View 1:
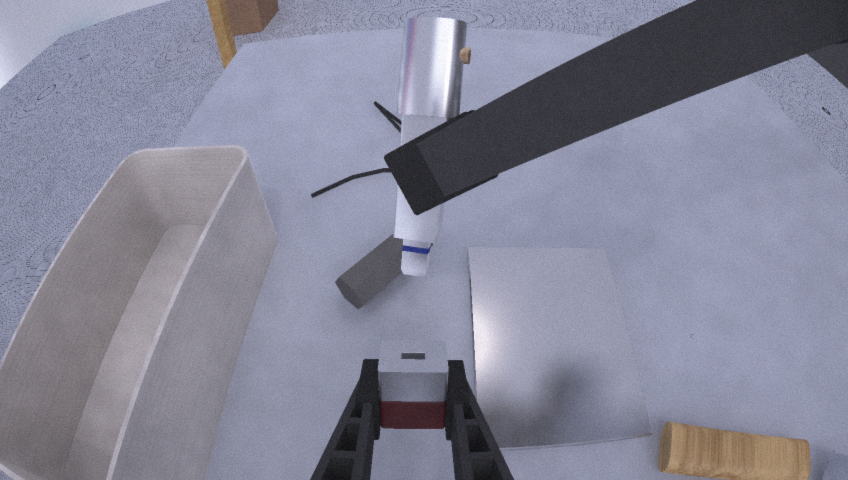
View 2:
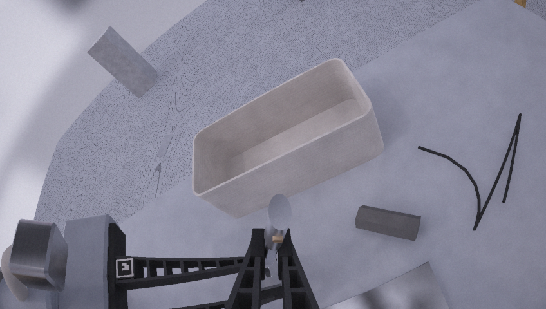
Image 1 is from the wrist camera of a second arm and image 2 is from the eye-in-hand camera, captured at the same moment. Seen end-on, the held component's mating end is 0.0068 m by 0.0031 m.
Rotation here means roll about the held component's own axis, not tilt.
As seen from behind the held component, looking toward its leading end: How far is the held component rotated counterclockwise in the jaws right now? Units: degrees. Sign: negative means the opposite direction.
0

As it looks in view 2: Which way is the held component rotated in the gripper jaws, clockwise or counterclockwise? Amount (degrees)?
0°
